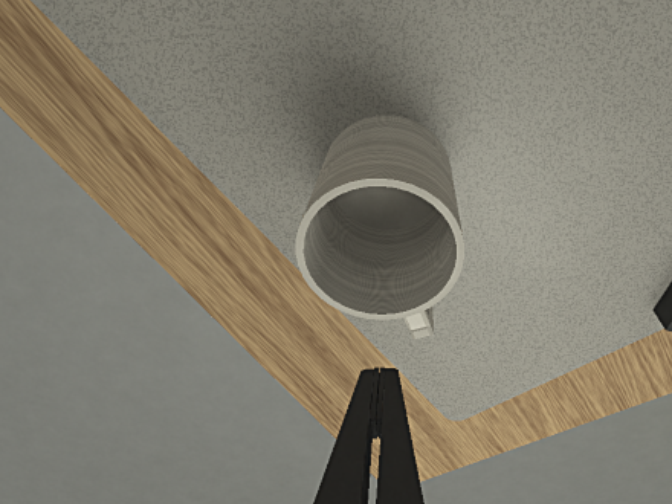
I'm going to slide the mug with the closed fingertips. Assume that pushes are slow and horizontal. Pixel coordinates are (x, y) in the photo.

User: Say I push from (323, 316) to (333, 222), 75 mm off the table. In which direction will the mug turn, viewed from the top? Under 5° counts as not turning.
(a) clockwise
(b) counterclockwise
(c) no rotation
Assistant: a
